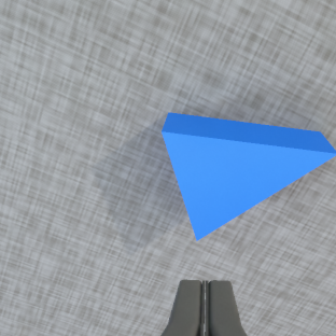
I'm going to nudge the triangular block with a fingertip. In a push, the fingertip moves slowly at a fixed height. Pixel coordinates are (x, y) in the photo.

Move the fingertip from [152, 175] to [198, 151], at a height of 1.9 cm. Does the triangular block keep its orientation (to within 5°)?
No
